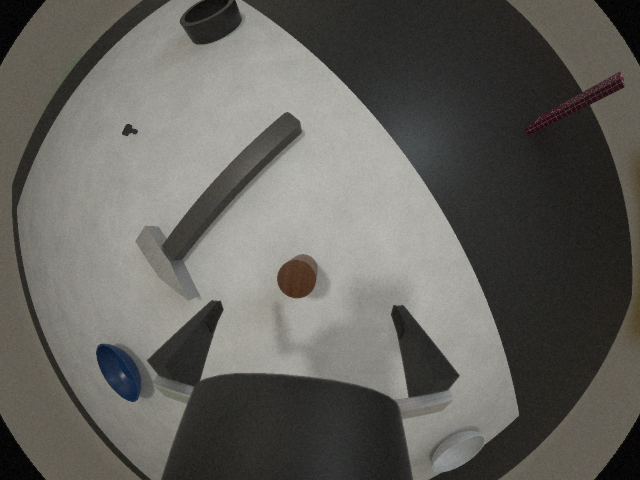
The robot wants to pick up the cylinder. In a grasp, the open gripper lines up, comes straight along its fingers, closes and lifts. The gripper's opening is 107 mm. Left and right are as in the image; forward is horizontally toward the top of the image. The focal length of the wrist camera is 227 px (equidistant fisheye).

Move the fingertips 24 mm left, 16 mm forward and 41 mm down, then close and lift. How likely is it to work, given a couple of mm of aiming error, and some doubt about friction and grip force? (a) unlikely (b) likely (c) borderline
c
